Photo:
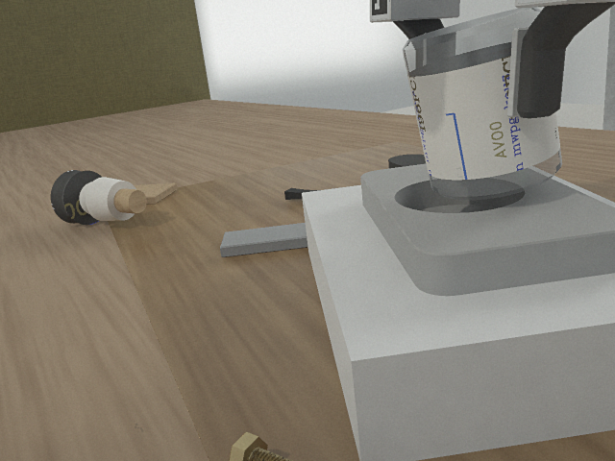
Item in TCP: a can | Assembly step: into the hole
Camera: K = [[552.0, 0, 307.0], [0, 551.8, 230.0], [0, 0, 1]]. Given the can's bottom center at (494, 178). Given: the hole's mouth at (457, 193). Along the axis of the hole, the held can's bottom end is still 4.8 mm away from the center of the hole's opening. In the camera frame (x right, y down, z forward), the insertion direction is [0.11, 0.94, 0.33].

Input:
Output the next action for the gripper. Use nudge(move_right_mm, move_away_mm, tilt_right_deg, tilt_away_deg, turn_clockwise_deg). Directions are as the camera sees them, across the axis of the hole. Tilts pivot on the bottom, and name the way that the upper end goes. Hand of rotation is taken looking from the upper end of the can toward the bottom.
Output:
nudge(-12.3, 0.0, 9, 3, 0)

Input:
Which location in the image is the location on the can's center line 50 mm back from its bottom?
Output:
(469, 28)

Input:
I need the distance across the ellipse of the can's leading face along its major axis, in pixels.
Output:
120 px

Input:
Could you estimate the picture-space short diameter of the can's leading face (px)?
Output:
35 px

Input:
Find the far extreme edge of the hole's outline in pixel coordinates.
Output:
(459, 177)

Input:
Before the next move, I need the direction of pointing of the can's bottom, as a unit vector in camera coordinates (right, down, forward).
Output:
[0.27, 0.91, 0.32]

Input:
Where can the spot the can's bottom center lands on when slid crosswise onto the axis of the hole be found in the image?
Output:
(457, 179)

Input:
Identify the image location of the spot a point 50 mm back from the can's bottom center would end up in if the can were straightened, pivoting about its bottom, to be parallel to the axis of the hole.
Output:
(494, 22)

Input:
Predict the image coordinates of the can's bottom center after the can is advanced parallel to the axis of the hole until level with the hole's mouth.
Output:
(494, 192)
